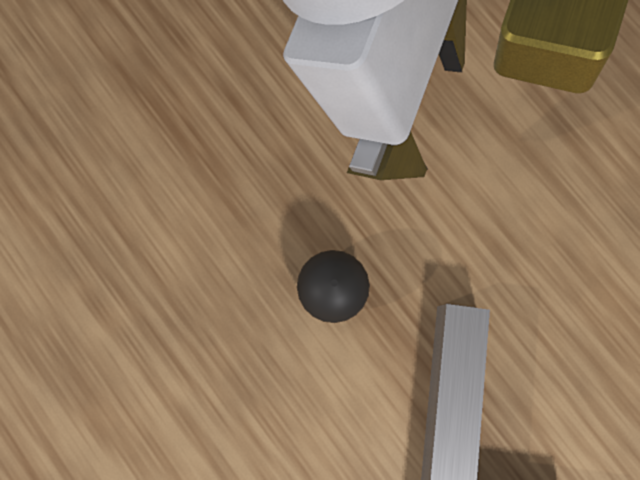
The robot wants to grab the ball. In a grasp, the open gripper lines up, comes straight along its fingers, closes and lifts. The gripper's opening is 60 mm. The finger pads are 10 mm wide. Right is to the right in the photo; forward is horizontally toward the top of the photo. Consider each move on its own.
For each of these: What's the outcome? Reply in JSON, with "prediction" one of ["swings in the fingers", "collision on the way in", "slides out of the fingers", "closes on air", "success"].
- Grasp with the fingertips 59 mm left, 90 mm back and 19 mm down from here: {"prediction": "slides out of the fingers"}
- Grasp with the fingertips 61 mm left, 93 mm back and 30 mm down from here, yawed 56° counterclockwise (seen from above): {"prediction": "success"}
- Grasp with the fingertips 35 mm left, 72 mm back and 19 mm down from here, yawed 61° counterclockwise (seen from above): {"prediction": "closes on air"}
